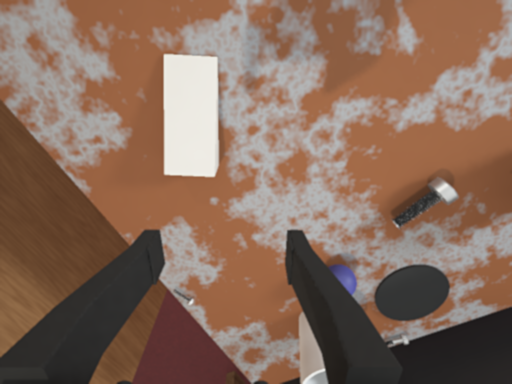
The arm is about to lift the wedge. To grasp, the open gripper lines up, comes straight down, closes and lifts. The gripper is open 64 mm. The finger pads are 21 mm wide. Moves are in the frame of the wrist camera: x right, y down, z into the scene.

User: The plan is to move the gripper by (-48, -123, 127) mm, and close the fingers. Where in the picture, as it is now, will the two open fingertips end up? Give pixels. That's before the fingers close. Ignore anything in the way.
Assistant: (156, 95) and (222, 96)

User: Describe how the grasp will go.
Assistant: It's held firmly, and lifts cleanly.
